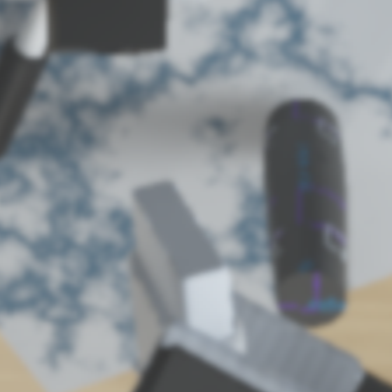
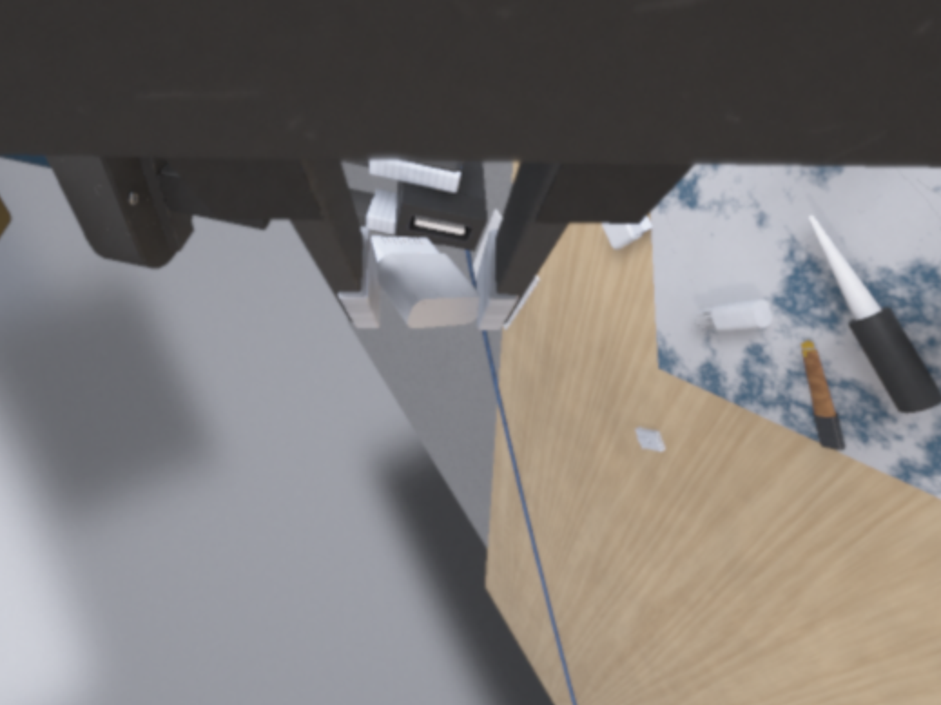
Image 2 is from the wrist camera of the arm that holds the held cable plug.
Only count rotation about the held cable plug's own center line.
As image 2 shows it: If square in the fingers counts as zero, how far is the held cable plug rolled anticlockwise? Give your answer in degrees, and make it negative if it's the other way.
-21
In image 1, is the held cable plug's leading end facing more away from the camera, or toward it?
toward
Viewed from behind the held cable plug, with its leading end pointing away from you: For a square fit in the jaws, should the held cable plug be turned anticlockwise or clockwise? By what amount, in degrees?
anticlockwise, 21 deg
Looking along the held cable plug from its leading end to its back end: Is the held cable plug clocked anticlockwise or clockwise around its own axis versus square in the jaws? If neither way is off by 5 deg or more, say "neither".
anticlockwise
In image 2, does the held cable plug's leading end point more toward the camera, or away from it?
away
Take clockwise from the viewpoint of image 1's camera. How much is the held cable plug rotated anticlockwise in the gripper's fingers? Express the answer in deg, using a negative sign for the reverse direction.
21
